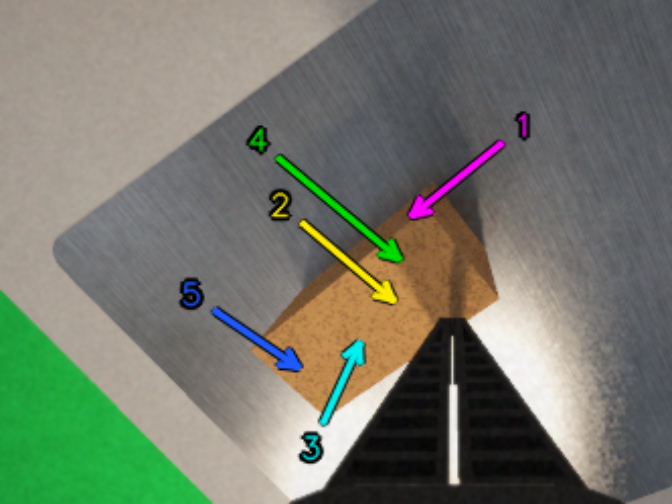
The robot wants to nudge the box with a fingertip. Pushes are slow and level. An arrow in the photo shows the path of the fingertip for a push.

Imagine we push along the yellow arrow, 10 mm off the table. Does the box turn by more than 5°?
Yes
